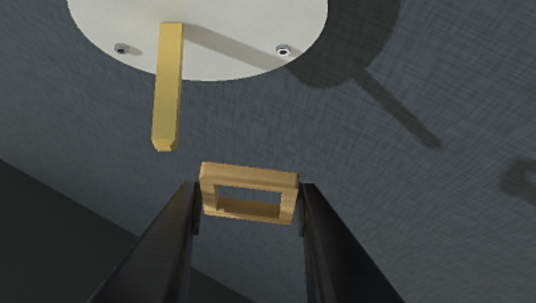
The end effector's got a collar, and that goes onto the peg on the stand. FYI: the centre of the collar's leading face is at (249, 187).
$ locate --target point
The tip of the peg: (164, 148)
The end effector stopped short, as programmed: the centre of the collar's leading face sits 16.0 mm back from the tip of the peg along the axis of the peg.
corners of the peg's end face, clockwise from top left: (157, 146), (169, 146), (171, 150), (159, 150)
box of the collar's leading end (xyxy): [201, 160, 300, 210]
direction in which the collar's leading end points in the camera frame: [0.15, -0.90, 0.42]
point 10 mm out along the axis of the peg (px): (162, 180)
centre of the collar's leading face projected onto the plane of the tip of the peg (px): (250, 132)
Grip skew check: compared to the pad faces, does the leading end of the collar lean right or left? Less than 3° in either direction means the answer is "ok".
right
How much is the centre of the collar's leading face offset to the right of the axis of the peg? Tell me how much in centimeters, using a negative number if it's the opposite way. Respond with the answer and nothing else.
+2.5
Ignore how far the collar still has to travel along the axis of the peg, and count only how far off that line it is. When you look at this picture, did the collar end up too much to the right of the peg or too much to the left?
right
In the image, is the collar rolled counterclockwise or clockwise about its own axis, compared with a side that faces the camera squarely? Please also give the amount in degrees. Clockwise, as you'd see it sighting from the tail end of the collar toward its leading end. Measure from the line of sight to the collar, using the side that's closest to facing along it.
counterclockwise, 3°
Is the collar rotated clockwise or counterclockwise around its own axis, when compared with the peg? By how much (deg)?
0°
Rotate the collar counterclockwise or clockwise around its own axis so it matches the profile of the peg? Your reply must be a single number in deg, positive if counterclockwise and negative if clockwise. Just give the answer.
0
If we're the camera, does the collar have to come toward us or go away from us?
away from us
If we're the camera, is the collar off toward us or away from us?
toward us
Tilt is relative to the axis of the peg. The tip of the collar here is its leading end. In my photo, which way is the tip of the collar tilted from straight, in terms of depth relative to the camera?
Away from the camera
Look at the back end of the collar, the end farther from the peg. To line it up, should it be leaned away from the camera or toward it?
Away
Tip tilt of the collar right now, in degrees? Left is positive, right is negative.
-7°
